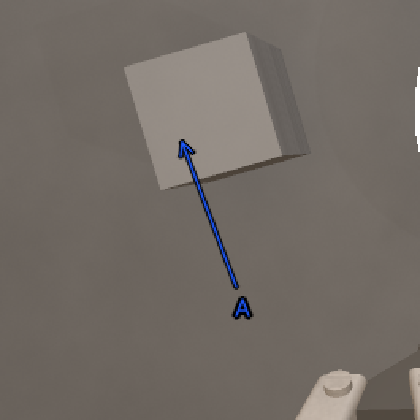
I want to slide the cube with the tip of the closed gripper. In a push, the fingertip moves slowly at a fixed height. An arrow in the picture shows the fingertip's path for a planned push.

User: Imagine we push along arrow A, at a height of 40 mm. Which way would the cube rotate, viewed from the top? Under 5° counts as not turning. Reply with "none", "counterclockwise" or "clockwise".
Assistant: clockwise
